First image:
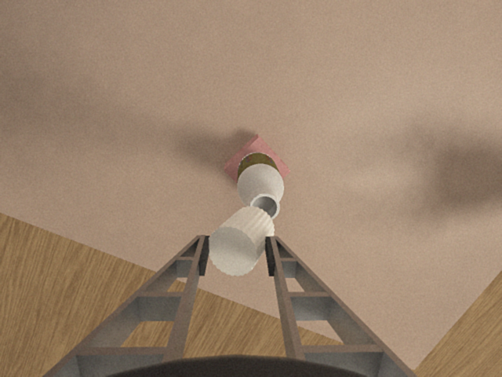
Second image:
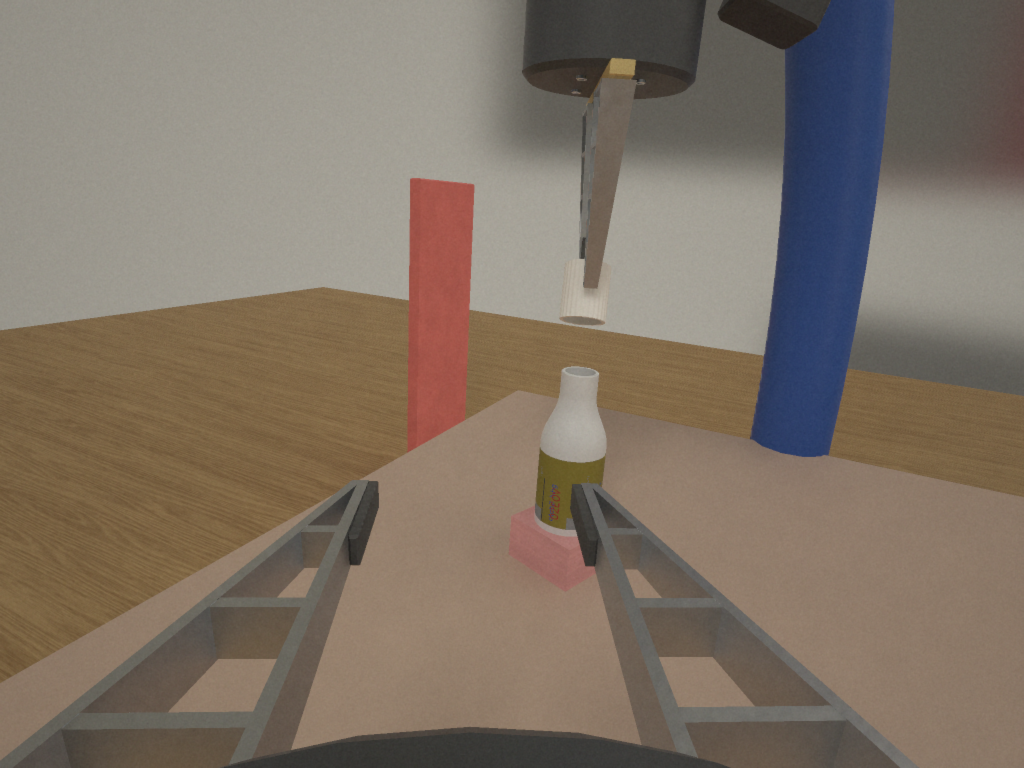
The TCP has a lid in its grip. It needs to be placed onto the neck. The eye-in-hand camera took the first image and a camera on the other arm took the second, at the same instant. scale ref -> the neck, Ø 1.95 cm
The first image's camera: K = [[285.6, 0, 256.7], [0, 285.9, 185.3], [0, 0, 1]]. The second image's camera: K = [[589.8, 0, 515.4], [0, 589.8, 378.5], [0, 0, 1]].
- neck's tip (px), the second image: (580, 371)
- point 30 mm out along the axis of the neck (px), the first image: (268, 230)
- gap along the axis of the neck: 2.51 cm
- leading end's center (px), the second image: (582, 320)
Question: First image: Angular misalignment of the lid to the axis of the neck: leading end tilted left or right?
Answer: right
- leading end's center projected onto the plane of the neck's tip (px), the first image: (251, 209)
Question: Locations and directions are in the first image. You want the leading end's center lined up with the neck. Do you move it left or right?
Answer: right
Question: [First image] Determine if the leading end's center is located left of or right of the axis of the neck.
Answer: left
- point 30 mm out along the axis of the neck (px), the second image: (586, 314)
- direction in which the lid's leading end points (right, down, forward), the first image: [0.32, -0.24, 0.92]
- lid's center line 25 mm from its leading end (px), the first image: (235, 247)
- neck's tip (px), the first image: (264, 208)
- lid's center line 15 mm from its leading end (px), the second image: (585, 292)
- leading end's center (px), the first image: (252, 227)
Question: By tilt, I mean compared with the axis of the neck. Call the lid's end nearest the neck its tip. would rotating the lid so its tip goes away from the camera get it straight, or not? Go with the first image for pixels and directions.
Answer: no
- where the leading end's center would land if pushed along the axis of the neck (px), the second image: (577, 367)
